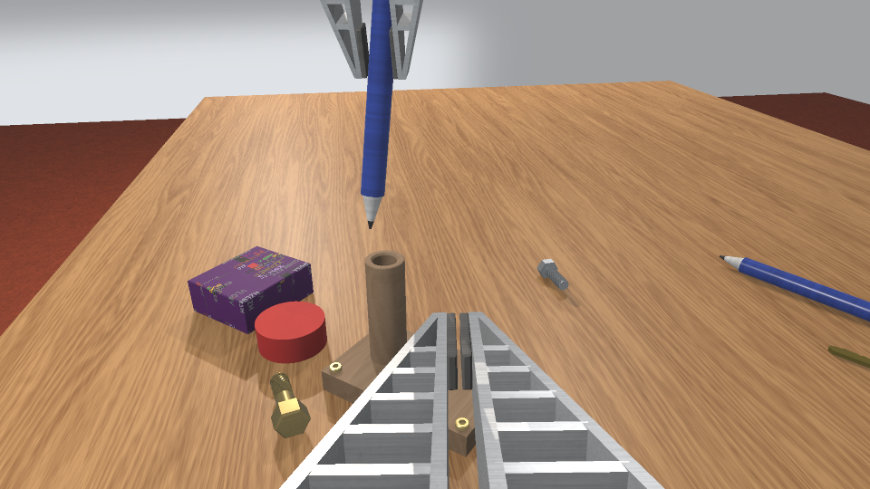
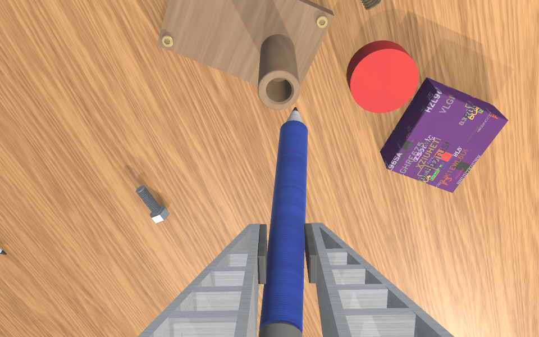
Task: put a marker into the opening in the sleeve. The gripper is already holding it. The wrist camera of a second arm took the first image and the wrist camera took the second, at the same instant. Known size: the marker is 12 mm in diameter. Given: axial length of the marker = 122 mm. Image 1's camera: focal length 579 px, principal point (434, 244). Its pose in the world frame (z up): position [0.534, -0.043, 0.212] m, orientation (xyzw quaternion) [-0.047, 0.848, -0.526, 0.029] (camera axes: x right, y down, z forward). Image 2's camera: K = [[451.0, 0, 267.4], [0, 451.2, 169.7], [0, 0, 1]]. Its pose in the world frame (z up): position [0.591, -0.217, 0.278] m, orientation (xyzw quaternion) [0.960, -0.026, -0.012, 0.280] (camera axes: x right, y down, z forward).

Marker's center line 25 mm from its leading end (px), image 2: (293, 141)
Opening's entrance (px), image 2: (278, 90)
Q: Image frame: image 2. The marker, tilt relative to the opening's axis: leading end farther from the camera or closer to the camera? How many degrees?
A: 9° closer
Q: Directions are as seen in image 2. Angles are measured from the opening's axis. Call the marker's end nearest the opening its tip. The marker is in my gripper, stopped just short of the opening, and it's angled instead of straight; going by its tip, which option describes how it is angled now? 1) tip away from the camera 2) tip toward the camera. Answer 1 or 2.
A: 2
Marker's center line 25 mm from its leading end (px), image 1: (373, 180)
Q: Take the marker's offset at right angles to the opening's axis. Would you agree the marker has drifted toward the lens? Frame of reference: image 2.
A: No
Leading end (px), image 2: (295, 108)
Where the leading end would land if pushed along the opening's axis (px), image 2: (294, 94)
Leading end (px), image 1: (370, 228)
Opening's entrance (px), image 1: (384, 259)
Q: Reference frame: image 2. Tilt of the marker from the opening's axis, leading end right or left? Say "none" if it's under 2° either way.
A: Right
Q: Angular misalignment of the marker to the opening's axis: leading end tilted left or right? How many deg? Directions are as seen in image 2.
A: 5° right
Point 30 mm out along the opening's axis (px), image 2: (279, 118)
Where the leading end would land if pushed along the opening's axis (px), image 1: (371, 256)
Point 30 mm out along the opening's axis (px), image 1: (382, 205)
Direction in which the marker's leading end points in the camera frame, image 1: [-0.10, 0.95, 0.31]
